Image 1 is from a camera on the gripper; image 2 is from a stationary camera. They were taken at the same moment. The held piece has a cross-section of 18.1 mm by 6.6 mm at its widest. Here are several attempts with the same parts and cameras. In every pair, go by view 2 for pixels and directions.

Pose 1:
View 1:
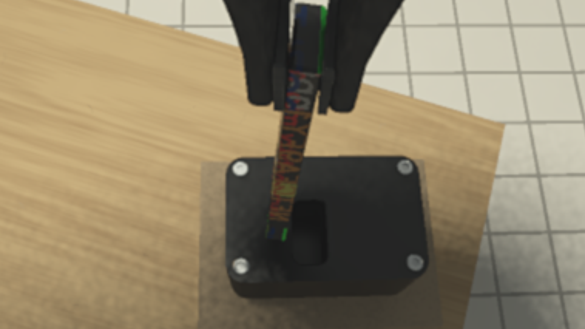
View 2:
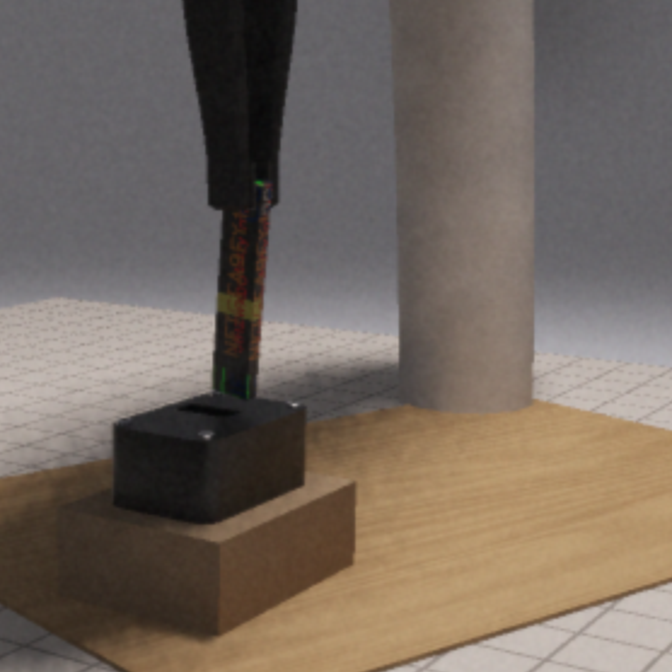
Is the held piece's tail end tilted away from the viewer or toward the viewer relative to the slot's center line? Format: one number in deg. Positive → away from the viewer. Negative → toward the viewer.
-6
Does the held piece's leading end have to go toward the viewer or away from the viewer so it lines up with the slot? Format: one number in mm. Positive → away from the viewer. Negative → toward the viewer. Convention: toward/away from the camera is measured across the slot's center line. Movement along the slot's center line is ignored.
-7.3
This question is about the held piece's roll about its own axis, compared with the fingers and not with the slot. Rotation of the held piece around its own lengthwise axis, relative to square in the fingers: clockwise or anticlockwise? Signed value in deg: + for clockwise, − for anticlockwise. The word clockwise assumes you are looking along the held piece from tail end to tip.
0
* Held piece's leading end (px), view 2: (233, 393)
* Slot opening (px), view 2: (208, 410)
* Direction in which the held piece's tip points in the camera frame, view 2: [-0.05, 0.94, 0.33]

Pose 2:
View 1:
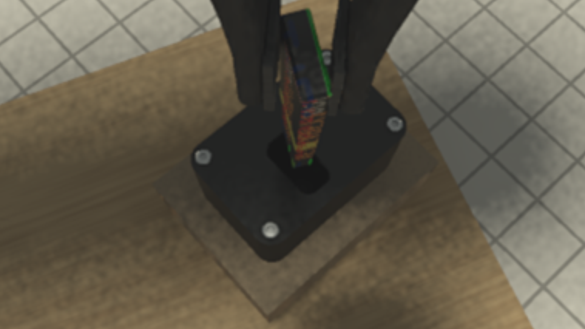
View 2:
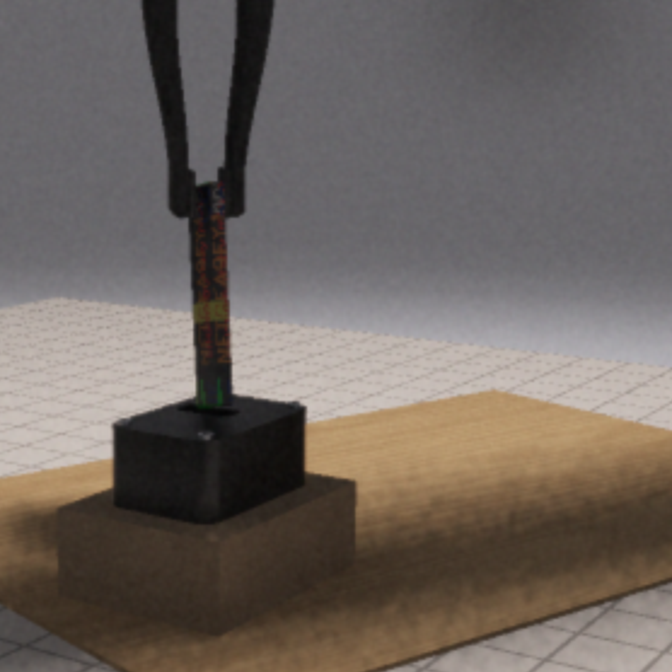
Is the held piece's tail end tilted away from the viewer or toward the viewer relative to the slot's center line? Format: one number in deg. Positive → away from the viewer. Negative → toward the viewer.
13
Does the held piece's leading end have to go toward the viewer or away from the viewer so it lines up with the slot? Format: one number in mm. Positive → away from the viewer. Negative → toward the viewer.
6.3
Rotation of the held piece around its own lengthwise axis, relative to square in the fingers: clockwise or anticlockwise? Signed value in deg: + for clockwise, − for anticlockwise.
-19
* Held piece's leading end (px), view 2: (214, 406)
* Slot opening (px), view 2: (208, 410)
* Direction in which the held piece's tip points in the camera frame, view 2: [0.04, 1.00, 0.00]

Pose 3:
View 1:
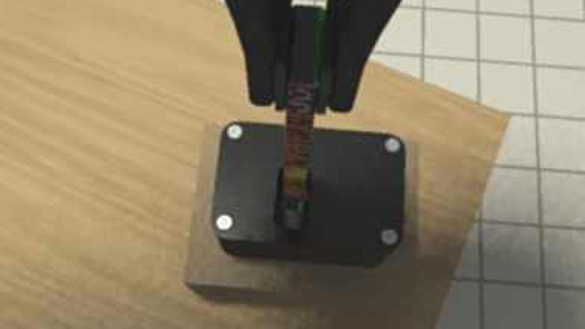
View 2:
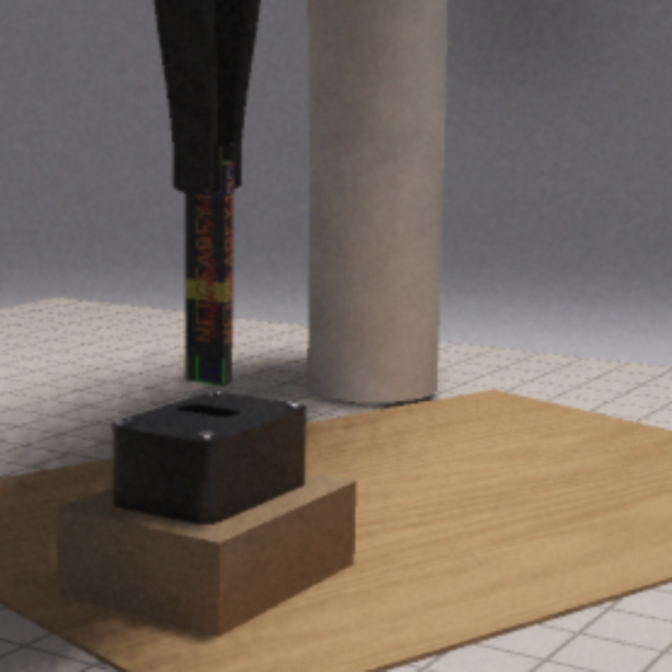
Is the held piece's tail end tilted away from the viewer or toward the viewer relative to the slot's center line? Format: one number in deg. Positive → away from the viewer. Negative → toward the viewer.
0
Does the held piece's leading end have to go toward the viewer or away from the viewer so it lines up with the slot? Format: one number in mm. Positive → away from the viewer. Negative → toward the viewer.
0.0
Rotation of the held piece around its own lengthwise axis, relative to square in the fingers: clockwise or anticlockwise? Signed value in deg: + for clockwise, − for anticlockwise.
0
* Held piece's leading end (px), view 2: (208, 382)
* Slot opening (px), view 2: (208, 410)
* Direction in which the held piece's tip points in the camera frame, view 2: [0.00, 0.97, 0.22]

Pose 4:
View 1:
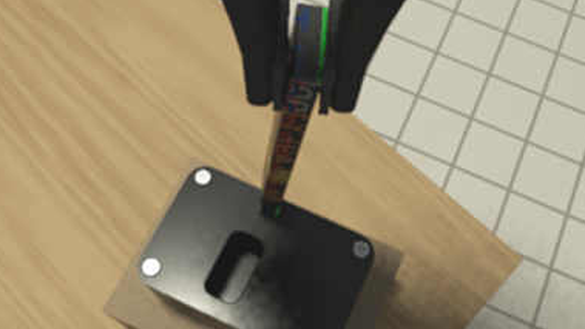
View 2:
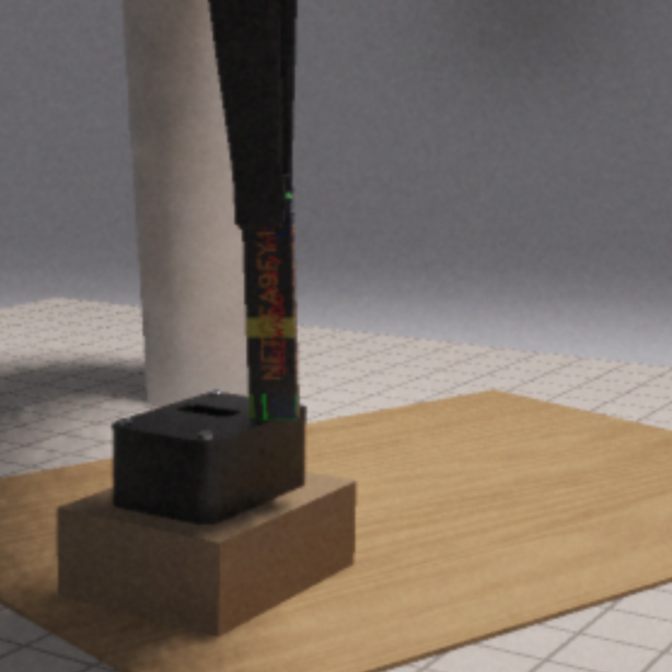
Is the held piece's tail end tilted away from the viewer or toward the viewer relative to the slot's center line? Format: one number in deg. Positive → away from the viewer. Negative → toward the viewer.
-4
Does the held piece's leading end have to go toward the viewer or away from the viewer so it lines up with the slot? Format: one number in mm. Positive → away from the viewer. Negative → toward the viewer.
15.1
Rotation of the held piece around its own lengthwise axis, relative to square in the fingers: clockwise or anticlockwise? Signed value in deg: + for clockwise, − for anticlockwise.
0
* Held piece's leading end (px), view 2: (274, 418)
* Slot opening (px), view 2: (208, 410)
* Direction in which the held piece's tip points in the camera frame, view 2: [0.05, 0.96, 0.29]

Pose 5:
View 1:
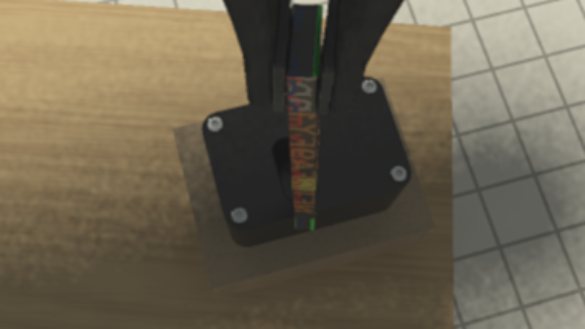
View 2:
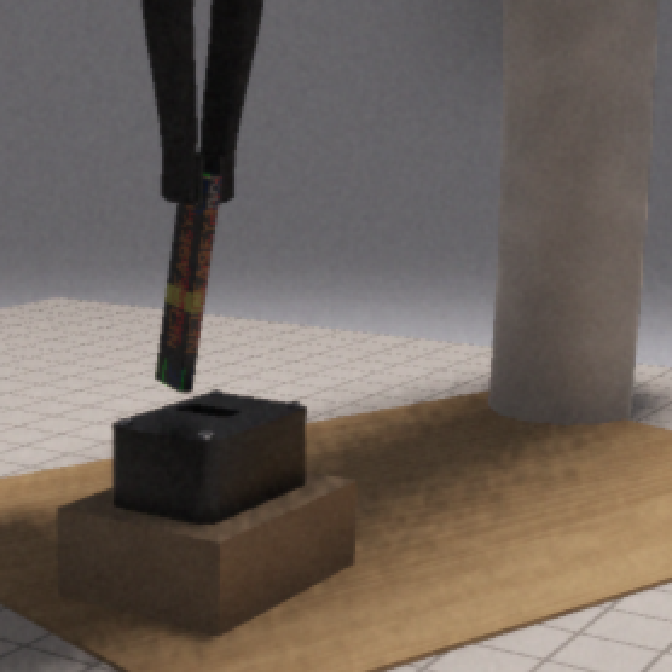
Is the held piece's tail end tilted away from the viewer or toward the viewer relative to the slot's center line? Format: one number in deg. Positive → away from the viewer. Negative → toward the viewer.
-3
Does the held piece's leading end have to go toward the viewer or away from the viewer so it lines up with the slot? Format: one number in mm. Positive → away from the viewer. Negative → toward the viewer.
-10.5
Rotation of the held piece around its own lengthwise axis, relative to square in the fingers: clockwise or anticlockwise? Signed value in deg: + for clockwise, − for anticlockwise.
0
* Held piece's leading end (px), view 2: (173, 386)
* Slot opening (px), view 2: (208, 410)
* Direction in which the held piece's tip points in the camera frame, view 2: [-0.13, 0.95, 0.28]

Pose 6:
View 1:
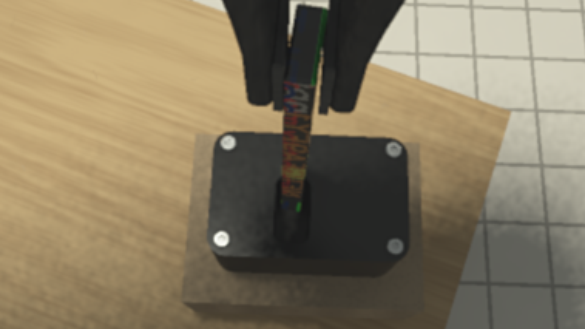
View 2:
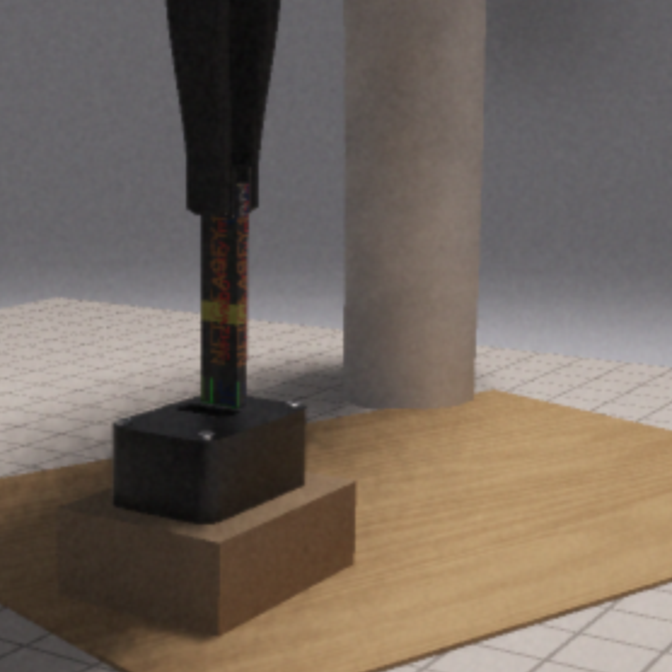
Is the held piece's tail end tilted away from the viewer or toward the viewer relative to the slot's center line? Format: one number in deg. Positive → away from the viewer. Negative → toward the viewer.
0
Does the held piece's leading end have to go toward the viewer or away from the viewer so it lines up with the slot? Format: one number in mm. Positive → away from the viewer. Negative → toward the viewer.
4.0
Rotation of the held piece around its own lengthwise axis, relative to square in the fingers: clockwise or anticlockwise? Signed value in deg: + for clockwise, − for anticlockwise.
4
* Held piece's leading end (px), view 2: (223, 404)
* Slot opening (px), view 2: (208, 410)
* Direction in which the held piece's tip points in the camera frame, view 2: [0.00, 0.97, 0.22]
